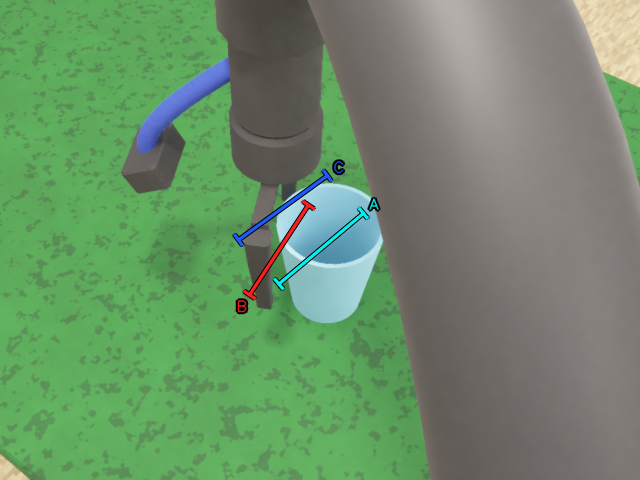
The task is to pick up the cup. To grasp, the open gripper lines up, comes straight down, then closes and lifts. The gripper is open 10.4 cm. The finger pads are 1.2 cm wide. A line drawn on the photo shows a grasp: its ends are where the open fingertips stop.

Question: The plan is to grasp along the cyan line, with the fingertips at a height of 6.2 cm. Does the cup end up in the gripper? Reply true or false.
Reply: true
